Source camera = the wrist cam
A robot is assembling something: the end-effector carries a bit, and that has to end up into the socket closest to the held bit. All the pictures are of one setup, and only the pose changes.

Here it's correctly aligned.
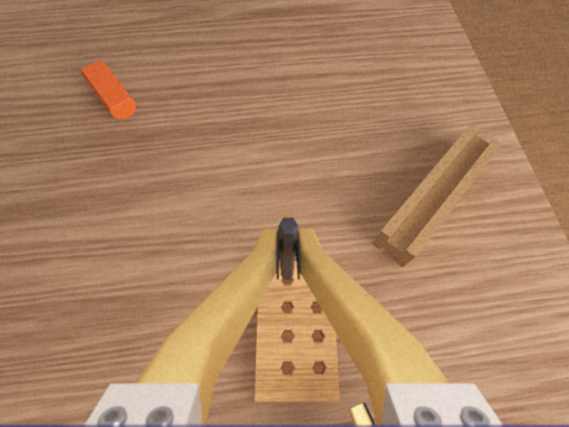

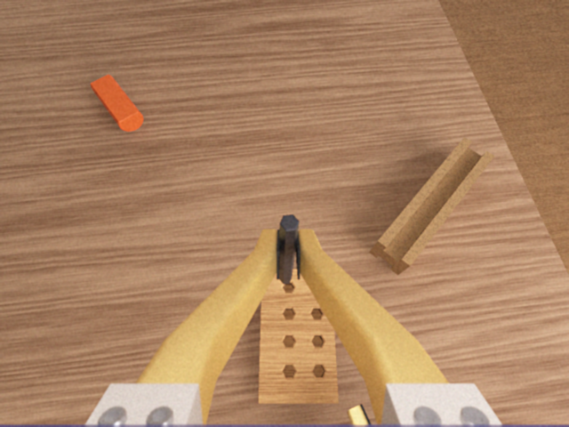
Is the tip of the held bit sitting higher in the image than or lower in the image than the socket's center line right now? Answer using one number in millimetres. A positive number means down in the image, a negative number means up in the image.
0.1

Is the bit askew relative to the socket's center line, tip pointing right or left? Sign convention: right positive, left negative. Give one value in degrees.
-1

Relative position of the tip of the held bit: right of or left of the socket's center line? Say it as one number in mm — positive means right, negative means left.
-2.0

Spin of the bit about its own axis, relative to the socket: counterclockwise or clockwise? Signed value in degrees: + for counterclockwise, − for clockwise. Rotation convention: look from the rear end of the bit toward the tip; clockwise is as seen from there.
9

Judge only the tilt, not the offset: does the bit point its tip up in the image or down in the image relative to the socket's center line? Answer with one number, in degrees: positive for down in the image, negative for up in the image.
2

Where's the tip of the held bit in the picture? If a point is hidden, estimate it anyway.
(285, 278)

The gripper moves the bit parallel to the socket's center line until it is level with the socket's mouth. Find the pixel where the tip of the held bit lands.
(285, 287)

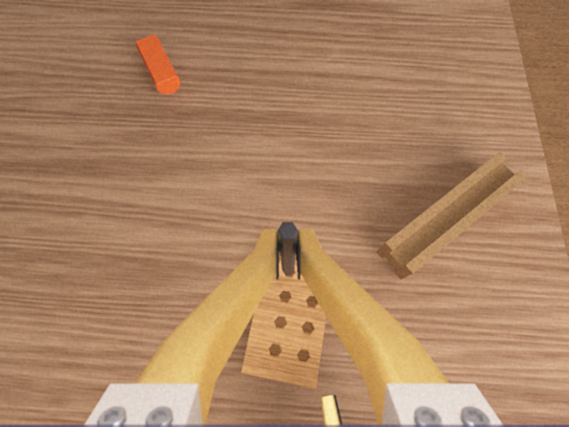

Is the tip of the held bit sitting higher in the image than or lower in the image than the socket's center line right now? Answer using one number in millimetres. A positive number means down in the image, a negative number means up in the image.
4.1

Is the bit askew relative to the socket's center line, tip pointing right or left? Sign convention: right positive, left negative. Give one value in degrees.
0

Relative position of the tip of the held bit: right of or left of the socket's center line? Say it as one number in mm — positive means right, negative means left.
-0.9

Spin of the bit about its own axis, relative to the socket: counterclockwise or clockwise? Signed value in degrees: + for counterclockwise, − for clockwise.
11

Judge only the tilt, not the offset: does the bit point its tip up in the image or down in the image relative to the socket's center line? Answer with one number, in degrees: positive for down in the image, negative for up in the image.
0

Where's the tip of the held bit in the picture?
(288, 269)

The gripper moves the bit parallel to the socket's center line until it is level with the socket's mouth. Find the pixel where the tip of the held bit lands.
(288, 277)

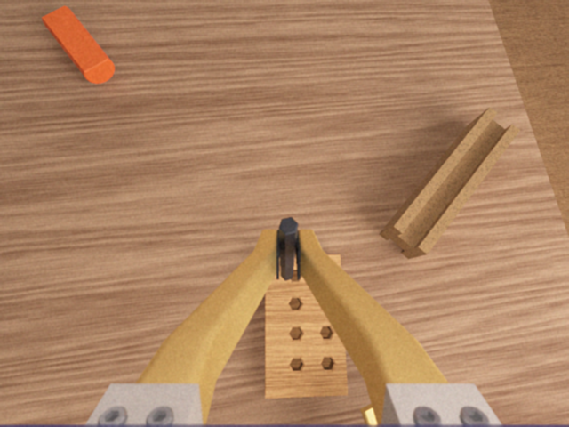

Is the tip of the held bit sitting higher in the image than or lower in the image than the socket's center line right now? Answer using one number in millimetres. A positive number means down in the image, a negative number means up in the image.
0.2

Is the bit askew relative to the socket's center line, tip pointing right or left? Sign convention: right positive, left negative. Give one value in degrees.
4

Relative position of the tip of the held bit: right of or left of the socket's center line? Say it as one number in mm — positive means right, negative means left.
-5.1

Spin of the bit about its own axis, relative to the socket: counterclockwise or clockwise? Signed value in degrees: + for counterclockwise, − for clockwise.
12

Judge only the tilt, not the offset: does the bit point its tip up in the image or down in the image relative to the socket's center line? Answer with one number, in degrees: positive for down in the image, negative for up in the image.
10

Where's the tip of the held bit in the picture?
(287, 275)

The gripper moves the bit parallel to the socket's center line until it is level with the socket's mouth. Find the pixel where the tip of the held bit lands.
(286, 275)

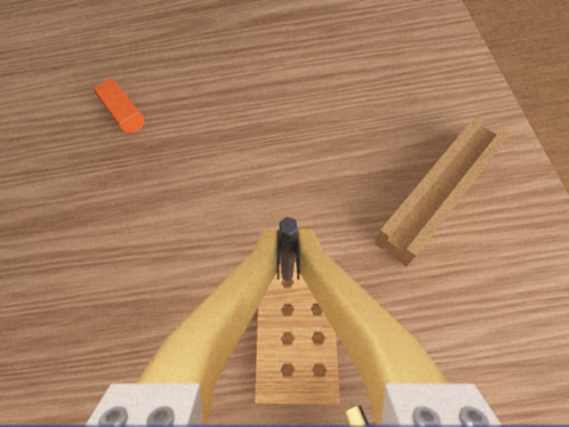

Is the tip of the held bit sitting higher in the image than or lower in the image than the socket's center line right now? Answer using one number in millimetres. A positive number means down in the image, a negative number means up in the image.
-1.1

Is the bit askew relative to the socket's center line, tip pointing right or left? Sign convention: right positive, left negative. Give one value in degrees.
-5

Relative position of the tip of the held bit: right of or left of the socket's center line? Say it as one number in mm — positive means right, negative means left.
1.4

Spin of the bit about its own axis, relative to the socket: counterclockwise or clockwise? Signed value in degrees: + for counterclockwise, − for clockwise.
-20

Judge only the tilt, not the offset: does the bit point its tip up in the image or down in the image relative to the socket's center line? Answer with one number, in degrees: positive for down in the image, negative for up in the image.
0

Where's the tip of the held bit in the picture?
(287, 275)

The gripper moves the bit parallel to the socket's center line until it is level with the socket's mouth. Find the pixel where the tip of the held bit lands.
(288, 280)

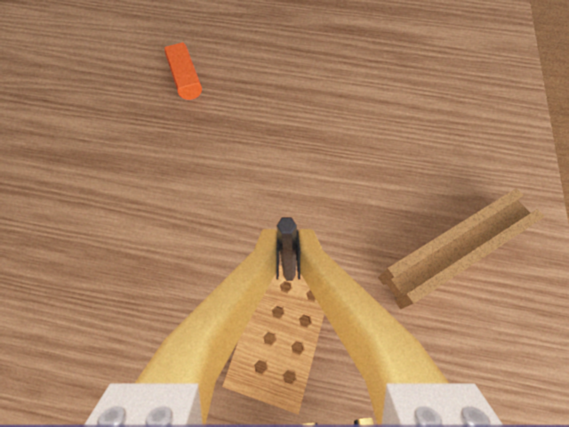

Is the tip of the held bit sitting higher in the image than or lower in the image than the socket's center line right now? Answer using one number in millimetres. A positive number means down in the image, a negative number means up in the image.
-1.6

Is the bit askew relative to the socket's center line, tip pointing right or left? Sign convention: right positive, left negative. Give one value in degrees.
1

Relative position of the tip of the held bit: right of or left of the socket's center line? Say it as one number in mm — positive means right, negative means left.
2.5

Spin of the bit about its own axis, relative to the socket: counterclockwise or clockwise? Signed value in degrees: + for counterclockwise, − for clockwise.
17

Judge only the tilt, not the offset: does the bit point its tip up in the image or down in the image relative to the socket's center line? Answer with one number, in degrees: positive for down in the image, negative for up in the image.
0

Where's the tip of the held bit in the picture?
(289, 275)

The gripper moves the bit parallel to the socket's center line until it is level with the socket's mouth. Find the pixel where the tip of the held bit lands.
(289, 283)

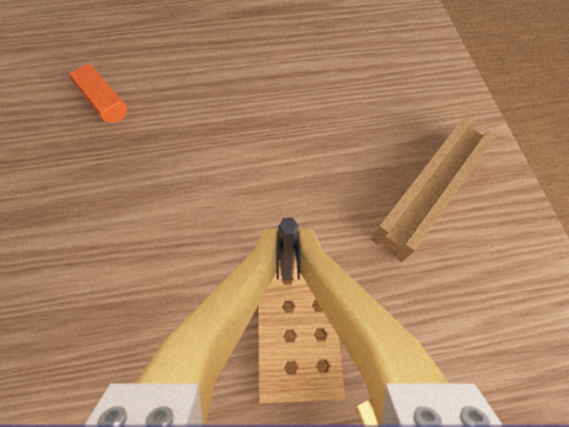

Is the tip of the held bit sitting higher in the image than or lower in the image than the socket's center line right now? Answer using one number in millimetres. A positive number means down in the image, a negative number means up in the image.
0.0

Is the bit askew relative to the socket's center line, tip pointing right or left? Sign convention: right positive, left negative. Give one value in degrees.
0

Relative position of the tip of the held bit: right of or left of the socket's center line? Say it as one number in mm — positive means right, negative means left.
0.0

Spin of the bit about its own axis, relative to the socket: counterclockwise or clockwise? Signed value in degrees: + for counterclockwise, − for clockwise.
0

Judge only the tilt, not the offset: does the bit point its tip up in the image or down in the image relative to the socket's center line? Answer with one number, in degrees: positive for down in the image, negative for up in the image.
0

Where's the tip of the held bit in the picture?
(287, 275)

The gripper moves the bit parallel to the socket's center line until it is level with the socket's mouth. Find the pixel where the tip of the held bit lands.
(286, 278)

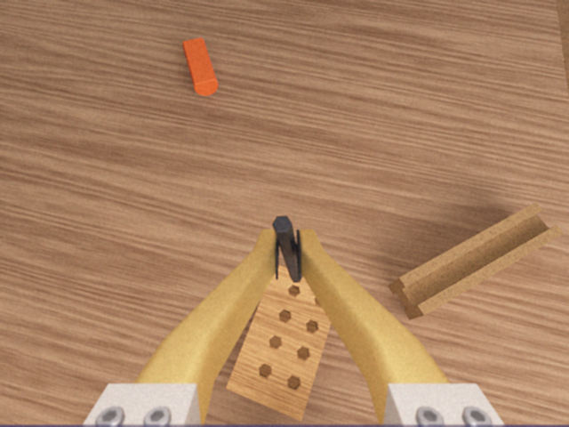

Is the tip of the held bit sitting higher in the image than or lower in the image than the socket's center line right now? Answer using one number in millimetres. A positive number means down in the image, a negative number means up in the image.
-3.5

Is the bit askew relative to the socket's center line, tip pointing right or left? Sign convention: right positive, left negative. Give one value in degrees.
6

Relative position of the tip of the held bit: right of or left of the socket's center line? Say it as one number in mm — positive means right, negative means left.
1.2

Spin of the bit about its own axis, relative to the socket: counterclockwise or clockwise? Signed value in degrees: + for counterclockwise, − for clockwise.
21

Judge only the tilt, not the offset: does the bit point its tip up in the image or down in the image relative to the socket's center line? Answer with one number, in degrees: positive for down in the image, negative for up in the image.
2

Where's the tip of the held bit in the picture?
(296, 277)

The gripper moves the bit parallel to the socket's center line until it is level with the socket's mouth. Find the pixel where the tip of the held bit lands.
(295, 284)
